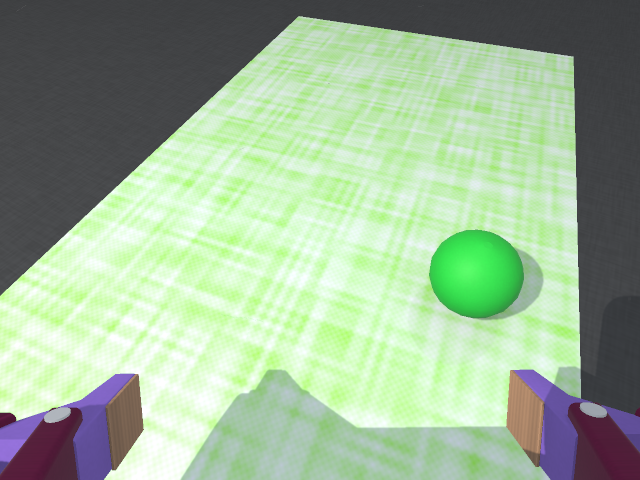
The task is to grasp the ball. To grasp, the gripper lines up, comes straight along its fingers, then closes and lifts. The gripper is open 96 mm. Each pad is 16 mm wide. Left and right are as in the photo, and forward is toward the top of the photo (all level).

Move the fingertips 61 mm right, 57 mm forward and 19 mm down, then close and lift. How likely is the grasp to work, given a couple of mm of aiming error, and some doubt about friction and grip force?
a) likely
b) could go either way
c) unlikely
a
